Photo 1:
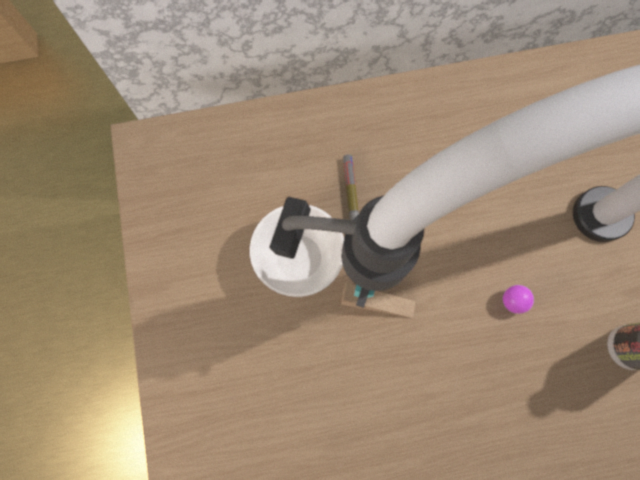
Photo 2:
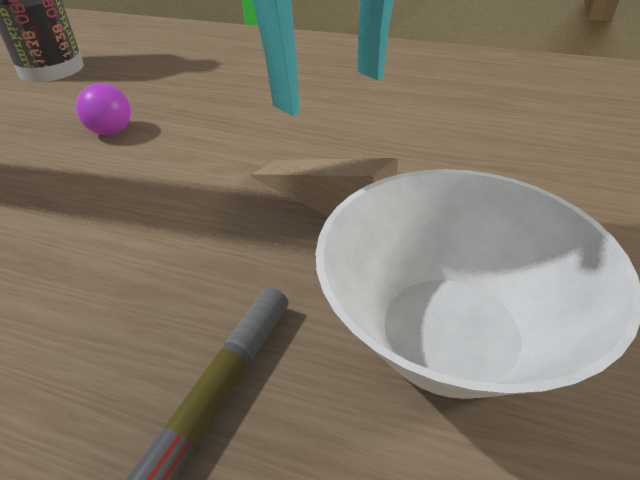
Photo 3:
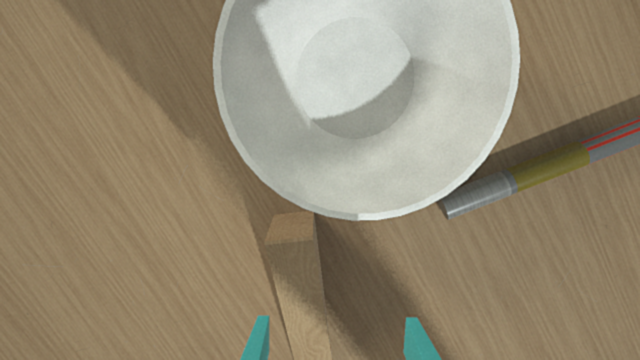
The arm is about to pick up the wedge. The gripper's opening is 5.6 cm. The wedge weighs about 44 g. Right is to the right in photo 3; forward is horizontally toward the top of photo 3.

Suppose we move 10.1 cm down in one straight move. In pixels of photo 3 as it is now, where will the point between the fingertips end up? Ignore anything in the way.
(329, 243)

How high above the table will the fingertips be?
-0.5 cm

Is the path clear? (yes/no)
no

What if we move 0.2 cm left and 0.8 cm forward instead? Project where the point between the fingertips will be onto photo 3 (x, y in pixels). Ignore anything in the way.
(333, 315)
